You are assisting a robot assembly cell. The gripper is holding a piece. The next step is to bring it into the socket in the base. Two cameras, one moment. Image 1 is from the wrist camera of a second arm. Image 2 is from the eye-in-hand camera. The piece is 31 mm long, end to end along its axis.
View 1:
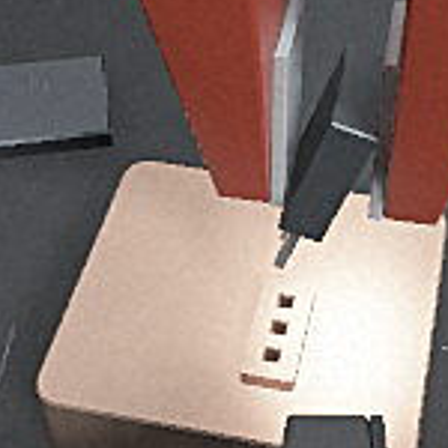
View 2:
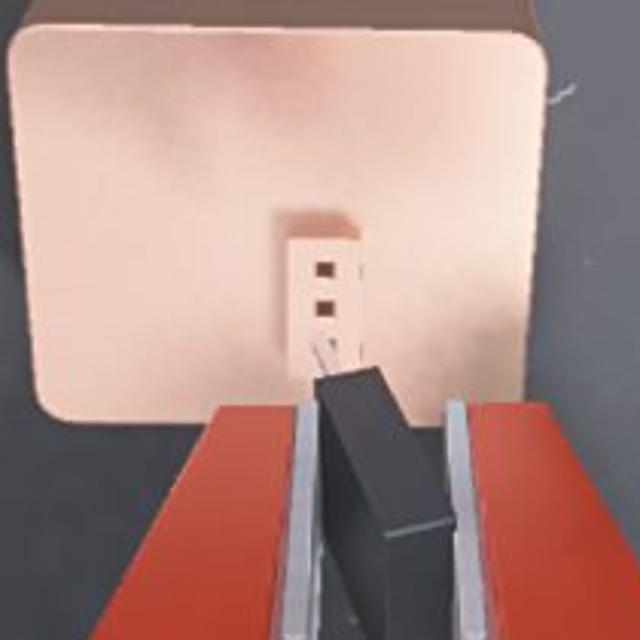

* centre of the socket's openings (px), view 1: [278, 327]
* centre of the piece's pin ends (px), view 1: [284, 237]
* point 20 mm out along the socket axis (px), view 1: [280, 241]
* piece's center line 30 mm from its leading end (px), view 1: [360, 93]
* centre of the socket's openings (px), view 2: [324, 310]
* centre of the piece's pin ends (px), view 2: [318, 380]
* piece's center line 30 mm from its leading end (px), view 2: [418, 599]
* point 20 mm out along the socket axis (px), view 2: [318, 430]
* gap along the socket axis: 16.8 mm
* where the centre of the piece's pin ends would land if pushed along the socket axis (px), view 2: [323, 283]
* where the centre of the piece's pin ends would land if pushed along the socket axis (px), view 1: [283, 308]

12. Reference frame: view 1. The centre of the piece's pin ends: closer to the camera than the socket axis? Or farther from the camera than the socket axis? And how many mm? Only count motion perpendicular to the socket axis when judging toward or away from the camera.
farther, 3.5 mm

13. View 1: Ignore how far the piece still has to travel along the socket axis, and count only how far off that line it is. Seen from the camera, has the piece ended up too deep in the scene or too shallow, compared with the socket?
Too deep
